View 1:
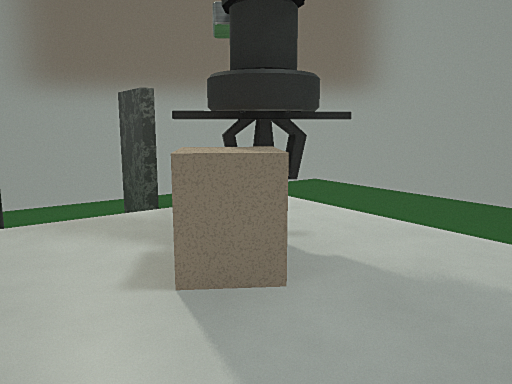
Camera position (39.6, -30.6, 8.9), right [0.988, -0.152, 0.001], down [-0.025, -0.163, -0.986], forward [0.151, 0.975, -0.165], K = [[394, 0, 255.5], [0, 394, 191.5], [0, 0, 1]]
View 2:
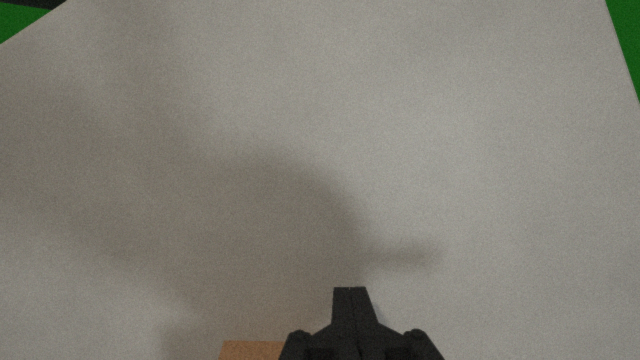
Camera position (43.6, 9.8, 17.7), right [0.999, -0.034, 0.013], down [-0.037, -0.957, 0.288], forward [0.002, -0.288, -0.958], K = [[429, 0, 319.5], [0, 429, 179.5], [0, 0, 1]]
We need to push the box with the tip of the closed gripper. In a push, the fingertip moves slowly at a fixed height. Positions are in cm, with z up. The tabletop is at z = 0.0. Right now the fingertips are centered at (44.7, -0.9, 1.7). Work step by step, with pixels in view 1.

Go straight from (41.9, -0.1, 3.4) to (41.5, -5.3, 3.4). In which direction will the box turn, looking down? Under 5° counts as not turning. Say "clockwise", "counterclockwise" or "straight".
Center of mass: (229, 210)
Path: (225, 197) to (226, 211)
Looking along the push, its line passes 0.2 cm right of the center of mass.
That leaves almost no lever to turn it.
Answer: straight
